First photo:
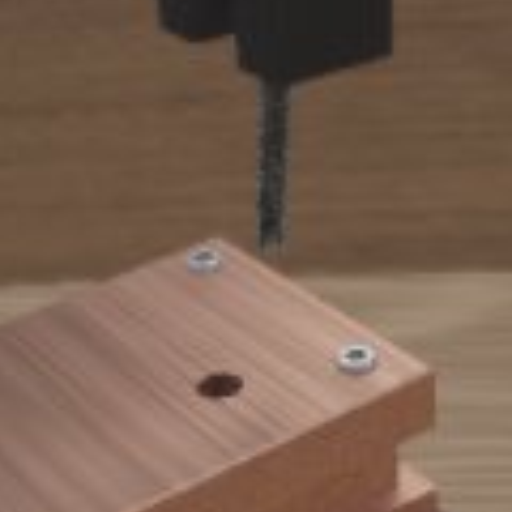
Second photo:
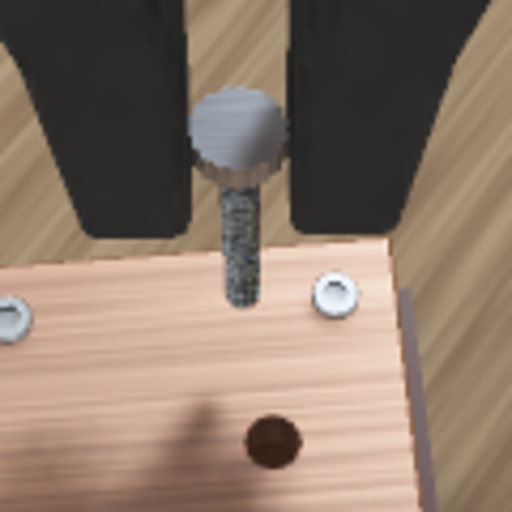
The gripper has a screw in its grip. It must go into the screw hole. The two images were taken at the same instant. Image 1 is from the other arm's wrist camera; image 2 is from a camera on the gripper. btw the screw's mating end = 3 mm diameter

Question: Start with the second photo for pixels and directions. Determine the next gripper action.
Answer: Swing the screw's back end 7.6° towards the camera, pivoting on its tip. Shift the screw 2.5 mm right and 8.4 mm towards the camera. Then guide it straight in.
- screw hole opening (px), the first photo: (219, 385)
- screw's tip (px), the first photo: (269, 244)
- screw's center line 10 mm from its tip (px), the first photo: (273, 149)
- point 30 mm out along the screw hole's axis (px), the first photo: (187, 107)
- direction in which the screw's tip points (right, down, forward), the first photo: [-0.06, 0.83, 0.55]
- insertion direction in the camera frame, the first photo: [0.05, 0.79, 0.61]
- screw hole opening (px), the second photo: (273, 441)
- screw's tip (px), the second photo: (242, 294)
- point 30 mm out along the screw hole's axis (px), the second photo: (276, 311)
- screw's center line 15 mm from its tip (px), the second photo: (240, 194)
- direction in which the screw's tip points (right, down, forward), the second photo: [0.01, 0.58, 0.82]
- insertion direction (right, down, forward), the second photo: [0.00, 0.46, 0.89]
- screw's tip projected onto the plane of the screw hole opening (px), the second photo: (243, 346)
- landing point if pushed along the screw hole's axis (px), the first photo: (279, 347)
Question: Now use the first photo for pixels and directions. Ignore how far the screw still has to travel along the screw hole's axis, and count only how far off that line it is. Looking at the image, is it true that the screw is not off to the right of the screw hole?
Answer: No
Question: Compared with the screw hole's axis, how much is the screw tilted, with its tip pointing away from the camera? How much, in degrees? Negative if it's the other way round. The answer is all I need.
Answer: -3.9
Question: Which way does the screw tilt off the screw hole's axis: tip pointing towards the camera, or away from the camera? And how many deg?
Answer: 3.9° towards
